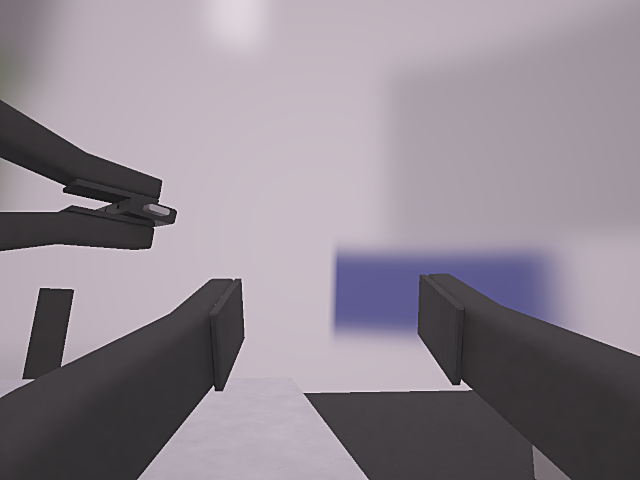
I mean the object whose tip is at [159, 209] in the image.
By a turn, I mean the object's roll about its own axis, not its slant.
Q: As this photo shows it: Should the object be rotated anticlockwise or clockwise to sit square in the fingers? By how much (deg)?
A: 4° anticlockwise
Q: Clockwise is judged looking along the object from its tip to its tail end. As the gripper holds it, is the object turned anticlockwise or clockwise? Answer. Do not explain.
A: clockwise
